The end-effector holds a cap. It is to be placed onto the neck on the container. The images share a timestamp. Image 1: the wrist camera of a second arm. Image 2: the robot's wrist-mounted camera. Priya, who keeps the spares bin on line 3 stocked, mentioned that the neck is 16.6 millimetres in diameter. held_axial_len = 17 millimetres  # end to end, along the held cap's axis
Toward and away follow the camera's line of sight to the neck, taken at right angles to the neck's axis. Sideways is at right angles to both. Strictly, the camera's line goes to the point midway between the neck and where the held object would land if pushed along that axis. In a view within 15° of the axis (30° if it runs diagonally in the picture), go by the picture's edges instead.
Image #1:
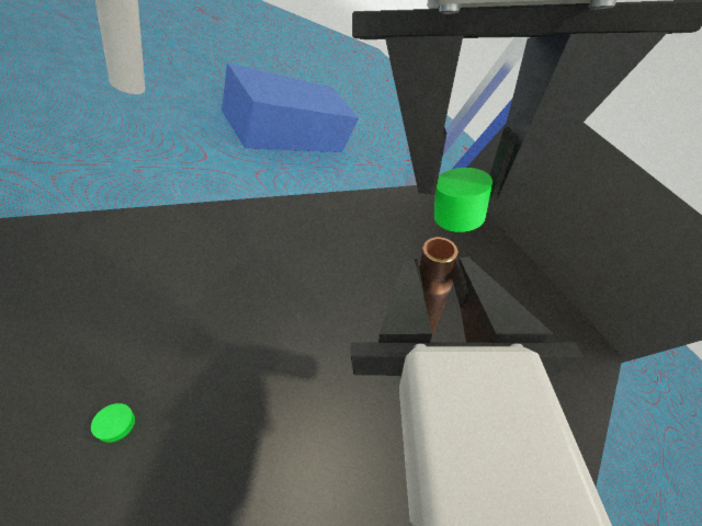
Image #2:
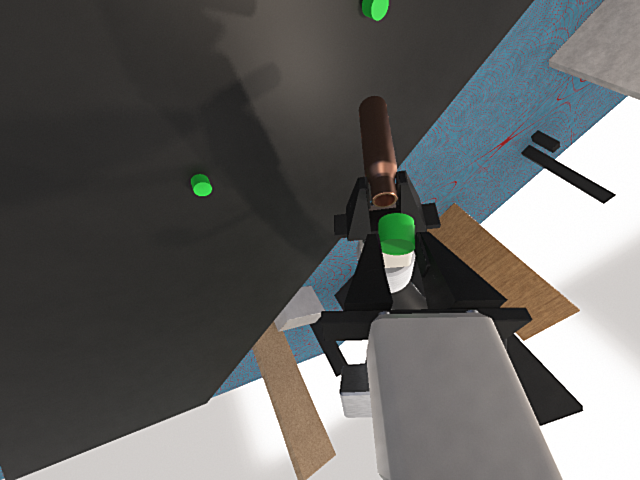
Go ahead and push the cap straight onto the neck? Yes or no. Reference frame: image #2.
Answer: No. Tilt the cap's back end 7° right and 3° to the far side, pivoting on its leading end. Shift the cap 5 mm left and 2 mm to the far side. Then slide it straight on.
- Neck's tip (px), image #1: (440, 248)
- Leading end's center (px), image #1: (458, 216)
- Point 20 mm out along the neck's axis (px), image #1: (448, 218)
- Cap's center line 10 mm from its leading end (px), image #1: (461, 197)
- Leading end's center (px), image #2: (396, 222)
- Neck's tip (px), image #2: (384, 200)
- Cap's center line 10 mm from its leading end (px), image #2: (396, 236)
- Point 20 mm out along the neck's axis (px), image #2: (388, 226)
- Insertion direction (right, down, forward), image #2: [0.01, -0.89, 0.46]
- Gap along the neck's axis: 19 mm
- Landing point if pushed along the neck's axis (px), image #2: (392, 197)
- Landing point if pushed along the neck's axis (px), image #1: (449, 245)
